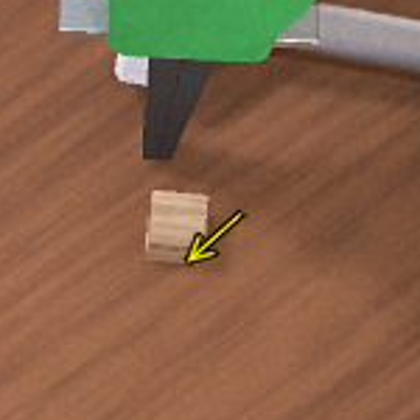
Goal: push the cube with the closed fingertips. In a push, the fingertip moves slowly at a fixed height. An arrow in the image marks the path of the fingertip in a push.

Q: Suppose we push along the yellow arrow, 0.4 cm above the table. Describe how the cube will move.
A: It slides, and turns clockwise by about 20° (seen from above).
